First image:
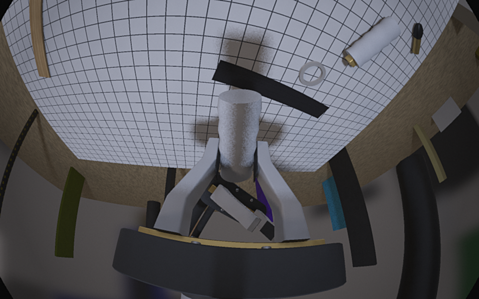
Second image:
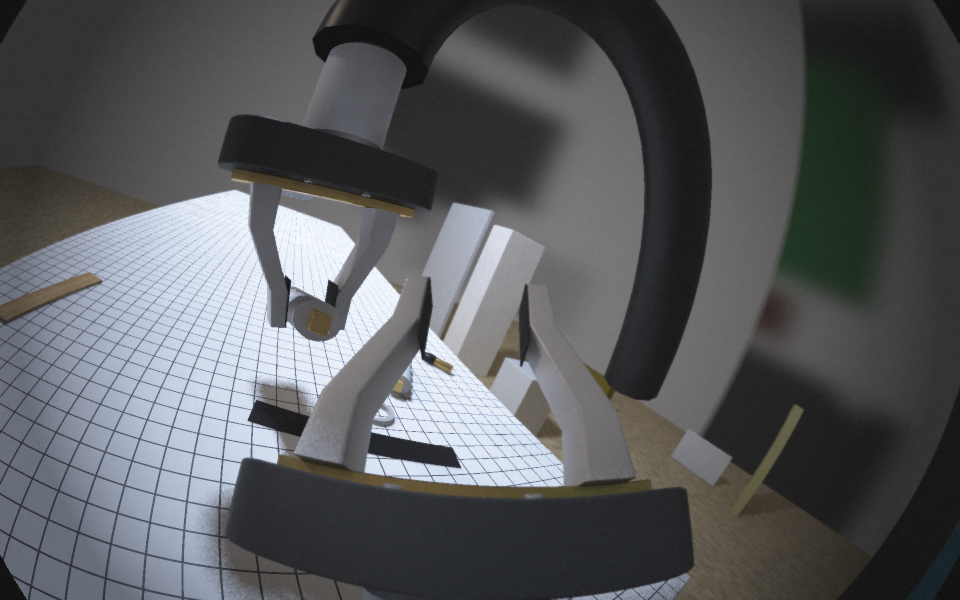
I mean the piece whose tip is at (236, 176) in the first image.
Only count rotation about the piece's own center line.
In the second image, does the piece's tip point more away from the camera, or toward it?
toward
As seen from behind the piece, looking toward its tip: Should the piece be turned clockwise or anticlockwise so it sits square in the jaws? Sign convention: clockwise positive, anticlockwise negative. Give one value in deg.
14
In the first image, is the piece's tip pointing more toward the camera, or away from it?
away
